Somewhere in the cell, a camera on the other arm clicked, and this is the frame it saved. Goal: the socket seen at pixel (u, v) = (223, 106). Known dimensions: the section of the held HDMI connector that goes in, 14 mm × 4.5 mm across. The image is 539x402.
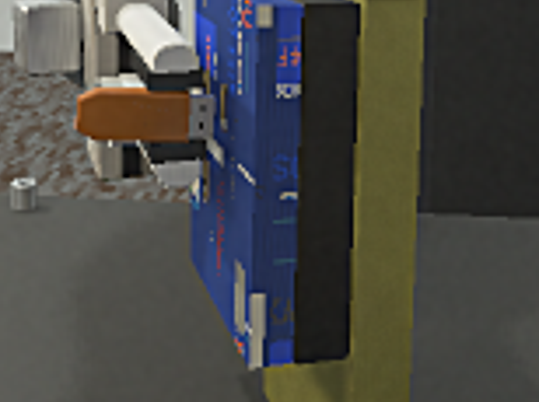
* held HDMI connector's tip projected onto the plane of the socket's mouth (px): (233, 114)
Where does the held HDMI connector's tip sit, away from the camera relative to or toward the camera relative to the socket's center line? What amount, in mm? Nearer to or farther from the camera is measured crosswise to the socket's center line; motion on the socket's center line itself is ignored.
Unclear from this view: probably between 25.0 mm toward and 3.0 mm toward. I'd look again from closer, or from another side.
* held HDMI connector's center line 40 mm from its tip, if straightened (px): (93, 121)
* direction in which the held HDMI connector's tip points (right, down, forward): [0.96, 0.06, 0.28]
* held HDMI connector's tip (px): (213, 115)
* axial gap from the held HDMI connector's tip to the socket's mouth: 7.0 mm
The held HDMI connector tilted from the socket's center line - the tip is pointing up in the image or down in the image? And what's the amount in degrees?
down, 3.5°
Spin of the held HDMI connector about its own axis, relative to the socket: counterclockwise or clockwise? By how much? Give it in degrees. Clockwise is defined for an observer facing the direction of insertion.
Unclear from this view: somewhere between 17.0° clockwise and 22.0° counterclockwise. A closer look or another angle would help.
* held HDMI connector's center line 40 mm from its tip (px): (93, 113)
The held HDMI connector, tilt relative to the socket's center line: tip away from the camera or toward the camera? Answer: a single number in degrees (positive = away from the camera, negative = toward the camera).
1.2
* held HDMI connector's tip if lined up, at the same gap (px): (204, 107)
